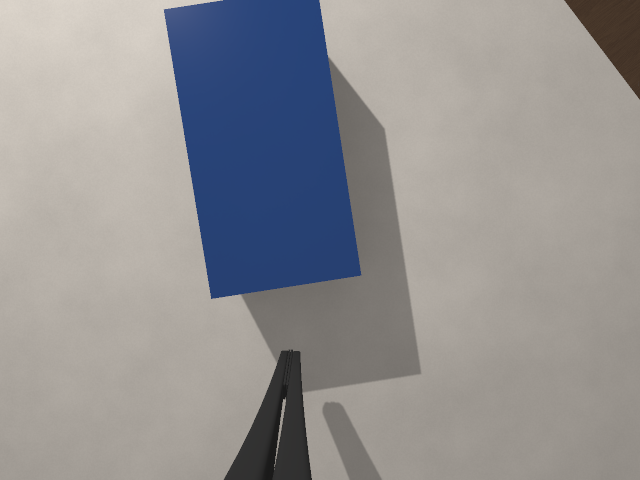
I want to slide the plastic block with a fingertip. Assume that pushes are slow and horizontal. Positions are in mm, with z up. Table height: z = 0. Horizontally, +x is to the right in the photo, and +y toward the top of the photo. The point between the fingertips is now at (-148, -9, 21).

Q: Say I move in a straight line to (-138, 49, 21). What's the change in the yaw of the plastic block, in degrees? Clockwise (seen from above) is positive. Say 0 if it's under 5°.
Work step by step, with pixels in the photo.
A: The push goes from (290, 356) to (316, 219).
In the photo, it goes mostly up.
The center of mass is at (270, 155).
The push's line passes right of the center of mass.
Pushing up, right of the center of mass, turns it counterclockwise.
Answer: -11
